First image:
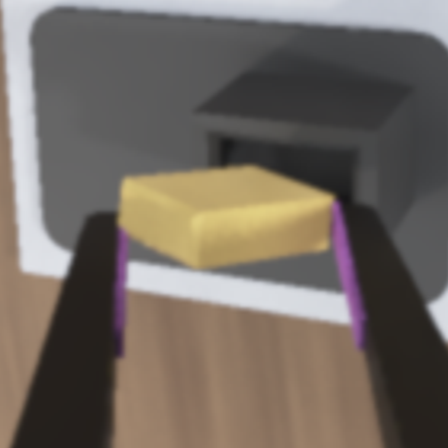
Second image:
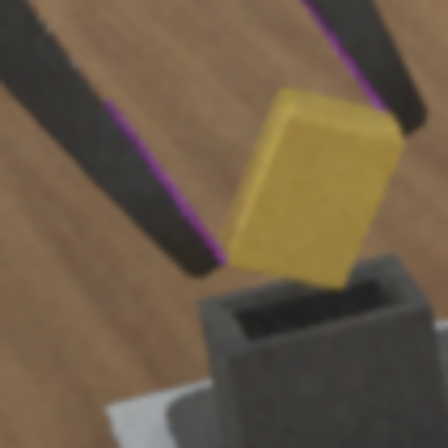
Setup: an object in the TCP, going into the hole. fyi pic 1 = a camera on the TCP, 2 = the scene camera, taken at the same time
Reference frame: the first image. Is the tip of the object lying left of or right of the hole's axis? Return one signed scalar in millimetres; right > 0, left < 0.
4.0

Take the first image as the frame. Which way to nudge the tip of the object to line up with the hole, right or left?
left

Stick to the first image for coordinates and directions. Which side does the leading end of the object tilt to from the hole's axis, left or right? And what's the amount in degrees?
right, 27°

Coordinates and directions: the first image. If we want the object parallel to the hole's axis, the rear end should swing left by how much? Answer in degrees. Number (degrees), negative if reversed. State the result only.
-27

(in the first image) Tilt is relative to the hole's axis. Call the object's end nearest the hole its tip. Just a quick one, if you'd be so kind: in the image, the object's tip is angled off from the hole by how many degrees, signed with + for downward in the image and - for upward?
+10°

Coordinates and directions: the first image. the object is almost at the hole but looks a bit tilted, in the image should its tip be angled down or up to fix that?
its tip should be angled up.
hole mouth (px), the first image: [282, 184]
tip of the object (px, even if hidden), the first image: [293, 205]
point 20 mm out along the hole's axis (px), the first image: [234, 235]
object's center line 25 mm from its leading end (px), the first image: [161, 222]
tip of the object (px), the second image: [278, 267]
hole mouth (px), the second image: [313, 302]
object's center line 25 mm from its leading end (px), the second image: [341, 119]
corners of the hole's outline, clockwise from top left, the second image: [229, 304], [375, 268], [397, 301], [249, 337]
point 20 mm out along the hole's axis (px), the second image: [291, 174]
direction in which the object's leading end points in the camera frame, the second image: [-0.41, 0.82, 0.40]
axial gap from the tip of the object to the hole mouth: 6.5 mm
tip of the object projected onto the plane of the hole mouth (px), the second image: [285, 308]
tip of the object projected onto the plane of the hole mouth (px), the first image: [307, 190]

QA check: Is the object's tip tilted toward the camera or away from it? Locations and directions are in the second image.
The tip is tilted 7° away from the camera.

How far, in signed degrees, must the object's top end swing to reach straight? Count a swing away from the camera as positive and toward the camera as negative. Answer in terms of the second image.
+7°
